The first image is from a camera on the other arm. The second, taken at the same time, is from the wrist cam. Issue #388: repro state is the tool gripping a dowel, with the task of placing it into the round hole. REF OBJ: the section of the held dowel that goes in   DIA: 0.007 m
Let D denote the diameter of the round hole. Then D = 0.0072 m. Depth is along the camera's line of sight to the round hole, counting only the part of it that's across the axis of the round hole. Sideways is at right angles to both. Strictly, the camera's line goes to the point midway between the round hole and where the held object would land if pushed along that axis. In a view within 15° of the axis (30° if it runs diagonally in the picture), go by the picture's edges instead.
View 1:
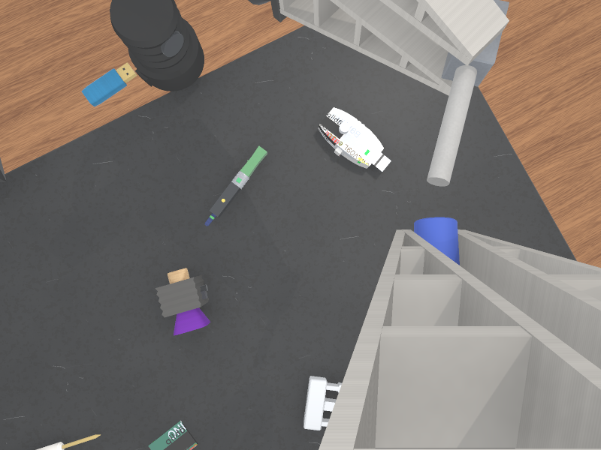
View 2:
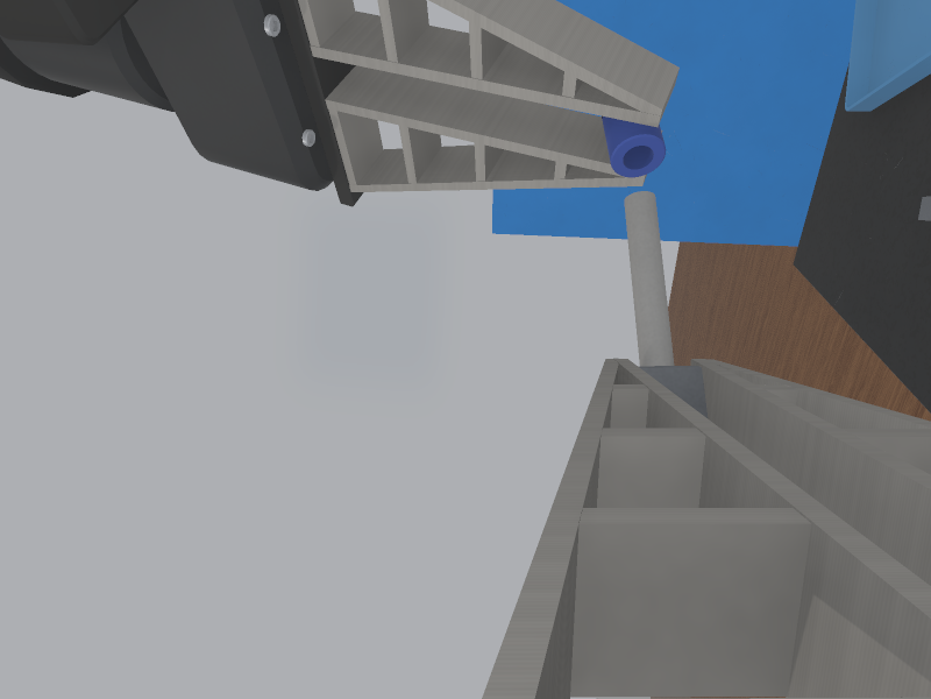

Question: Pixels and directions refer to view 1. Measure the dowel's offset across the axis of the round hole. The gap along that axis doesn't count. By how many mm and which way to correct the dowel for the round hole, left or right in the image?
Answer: 1 mm left
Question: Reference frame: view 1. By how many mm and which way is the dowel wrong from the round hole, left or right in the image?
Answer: 1 mm right
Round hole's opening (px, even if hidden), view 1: [435, 221]
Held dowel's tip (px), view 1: [437, 181]
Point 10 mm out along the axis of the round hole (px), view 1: [433, 191]
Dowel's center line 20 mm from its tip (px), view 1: [452, 126]
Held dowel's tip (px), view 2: [639, 199]
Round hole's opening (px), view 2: [638, 157]
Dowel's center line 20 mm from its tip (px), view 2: [648, 279]
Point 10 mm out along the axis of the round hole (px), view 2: [645, 187]
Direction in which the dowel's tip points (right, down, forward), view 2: [-0.01, -0.96, 0.27]
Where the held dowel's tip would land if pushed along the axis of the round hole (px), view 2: [631, 161]
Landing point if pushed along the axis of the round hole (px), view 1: [439, 220]
